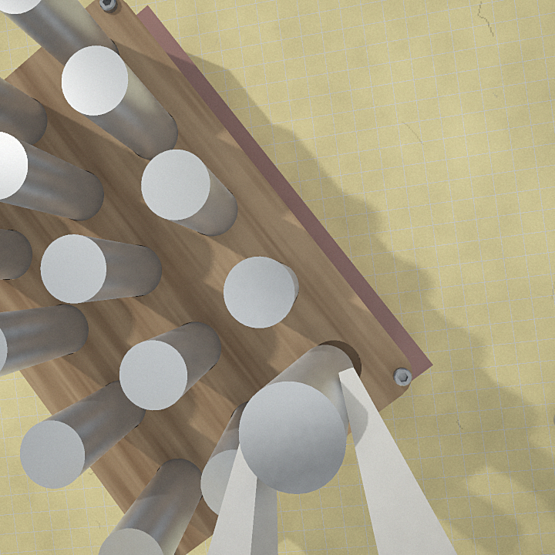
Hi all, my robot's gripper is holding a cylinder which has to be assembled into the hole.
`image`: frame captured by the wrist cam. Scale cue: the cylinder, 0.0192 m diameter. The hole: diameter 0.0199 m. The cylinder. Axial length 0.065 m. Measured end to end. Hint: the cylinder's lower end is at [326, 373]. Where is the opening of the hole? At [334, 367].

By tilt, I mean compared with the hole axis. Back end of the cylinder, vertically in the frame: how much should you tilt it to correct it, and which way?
5°, down
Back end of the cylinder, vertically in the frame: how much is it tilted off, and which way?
5°, up
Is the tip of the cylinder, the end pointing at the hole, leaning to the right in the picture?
Yes
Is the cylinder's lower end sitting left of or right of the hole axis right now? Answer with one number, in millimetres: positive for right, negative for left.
-3.5
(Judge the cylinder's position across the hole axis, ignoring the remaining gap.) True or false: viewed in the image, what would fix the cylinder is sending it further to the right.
True
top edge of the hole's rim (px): [334, 340]
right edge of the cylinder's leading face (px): [354, 374]
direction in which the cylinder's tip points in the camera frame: [0.22, 0.07, 0.97]
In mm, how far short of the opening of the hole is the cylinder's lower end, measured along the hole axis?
Can't tell exactly when looking along the axis: about 0 to 13 mm. A look from the side would settle it.
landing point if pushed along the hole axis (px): [324, 366]
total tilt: 10°
